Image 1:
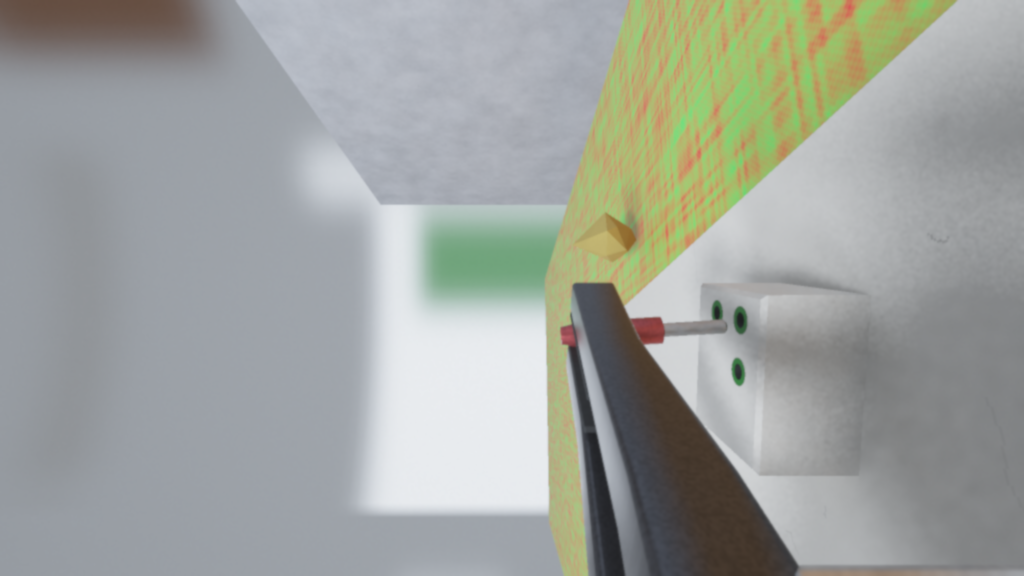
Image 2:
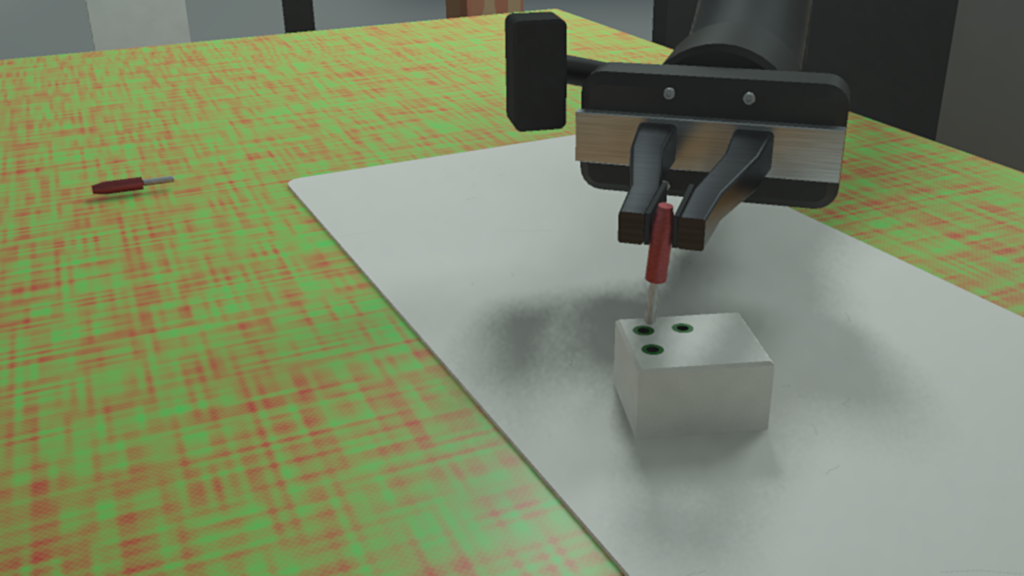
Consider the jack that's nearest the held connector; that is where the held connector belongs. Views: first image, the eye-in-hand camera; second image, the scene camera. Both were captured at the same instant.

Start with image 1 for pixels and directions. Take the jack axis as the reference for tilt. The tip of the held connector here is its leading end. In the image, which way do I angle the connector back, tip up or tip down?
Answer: Tip down
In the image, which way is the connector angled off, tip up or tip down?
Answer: Tip up
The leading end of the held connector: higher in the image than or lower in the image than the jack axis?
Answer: lower
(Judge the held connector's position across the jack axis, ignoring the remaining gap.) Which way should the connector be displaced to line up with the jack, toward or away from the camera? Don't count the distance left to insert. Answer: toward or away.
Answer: toward
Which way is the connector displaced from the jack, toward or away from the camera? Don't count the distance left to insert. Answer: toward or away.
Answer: away
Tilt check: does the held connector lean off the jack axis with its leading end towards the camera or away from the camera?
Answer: towards
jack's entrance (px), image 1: (740, 320)
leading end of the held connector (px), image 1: (725, 326)
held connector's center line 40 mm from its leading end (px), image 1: (583, 334)
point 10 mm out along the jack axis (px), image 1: (704, 320)
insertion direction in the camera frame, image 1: [1.00, 0.00, 0.00]
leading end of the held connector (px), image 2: (649, 322)
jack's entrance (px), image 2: (643, 330)
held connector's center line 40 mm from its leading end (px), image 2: (663, 222)
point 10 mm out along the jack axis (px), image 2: (644, 306)
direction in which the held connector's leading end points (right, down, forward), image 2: [-0.06, 0.88, 0.47]
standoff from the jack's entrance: 4 mm
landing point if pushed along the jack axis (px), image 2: (649, 331)
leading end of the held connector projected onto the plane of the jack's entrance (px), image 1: (738, 326)
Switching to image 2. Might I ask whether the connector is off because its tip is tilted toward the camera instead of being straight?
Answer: No
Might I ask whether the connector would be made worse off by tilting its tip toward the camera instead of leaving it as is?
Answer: No
